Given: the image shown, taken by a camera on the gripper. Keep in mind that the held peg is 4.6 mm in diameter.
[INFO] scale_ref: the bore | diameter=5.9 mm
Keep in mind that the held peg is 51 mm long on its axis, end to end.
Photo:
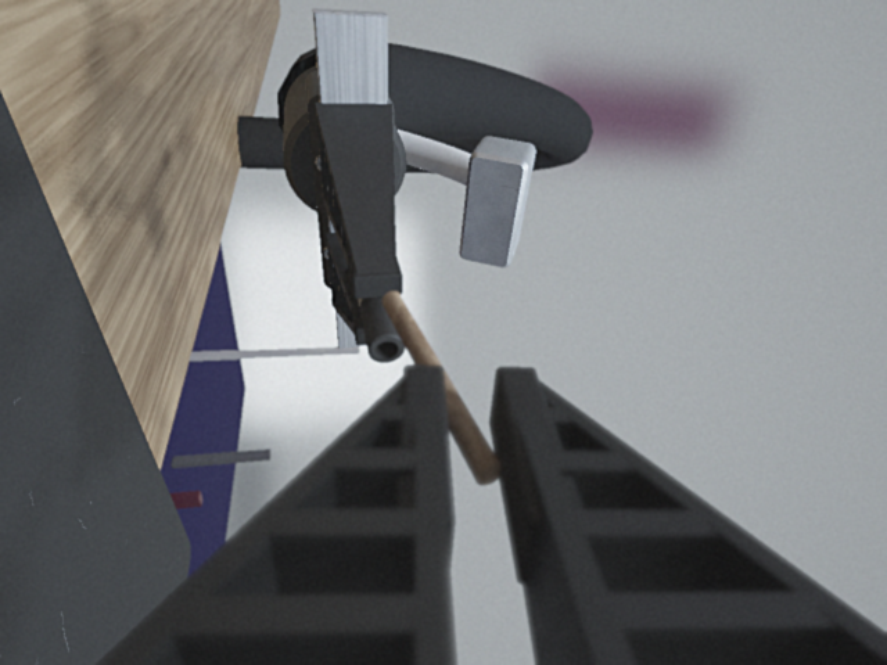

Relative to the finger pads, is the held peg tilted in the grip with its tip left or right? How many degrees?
19.6° left
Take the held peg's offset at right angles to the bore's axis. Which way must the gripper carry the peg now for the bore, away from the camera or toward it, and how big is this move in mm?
Away from the camera, 15.0 mm.
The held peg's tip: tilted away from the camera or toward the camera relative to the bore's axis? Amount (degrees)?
1.3° away
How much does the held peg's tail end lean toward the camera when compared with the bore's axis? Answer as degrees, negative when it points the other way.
1.3
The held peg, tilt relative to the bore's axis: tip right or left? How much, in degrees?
8.8° left
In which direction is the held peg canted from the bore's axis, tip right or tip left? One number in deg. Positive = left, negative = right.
8.8
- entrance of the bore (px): (386,350)
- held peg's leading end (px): (391,300)
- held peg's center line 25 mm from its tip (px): (430,369)
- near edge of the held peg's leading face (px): (389,291)
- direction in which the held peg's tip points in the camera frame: [-0.37, -0.57, 0.73]
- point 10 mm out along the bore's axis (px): (393,379)
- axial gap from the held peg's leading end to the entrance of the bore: 0.5 mm
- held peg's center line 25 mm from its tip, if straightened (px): (411,377)
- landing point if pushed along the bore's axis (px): (391,298)
